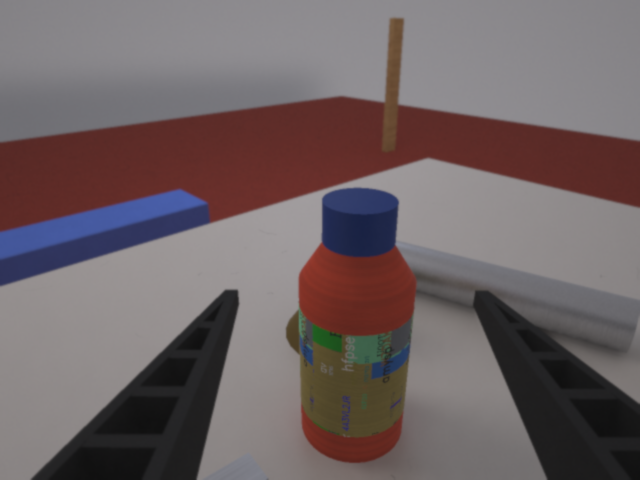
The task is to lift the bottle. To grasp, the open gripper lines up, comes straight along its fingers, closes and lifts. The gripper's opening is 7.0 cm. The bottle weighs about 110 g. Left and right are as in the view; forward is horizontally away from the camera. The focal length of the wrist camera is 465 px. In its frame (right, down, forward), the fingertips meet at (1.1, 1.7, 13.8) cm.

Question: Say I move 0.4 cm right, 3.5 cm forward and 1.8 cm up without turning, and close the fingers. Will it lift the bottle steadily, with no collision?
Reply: No.

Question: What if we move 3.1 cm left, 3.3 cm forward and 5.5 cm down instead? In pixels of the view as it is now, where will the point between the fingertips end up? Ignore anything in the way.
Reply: (271, 368)

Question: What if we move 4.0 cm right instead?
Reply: (490, 297)
